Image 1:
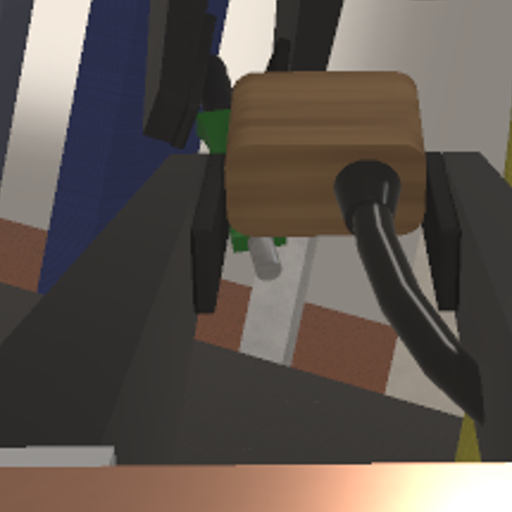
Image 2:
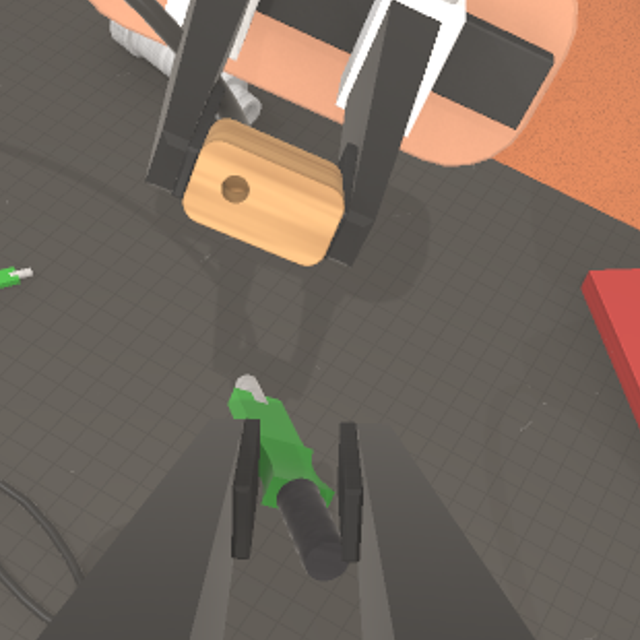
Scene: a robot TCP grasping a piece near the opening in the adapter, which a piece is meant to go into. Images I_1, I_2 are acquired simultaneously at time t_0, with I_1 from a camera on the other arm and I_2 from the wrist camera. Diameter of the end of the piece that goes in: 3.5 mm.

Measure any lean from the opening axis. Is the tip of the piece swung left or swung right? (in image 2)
It's swung left.

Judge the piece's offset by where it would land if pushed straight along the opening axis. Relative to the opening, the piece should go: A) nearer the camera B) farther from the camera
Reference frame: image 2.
A

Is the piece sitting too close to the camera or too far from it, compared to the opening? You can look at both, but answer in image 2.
Too far

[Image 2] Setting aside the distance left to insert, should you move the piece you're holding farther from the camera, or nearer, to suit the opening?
Nearer

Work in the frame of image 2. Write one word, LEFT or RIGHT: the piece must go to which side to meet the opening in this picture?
LEFT

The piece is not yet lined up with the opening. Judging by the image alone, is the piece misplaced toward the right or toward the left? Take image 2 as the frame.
Toward the right
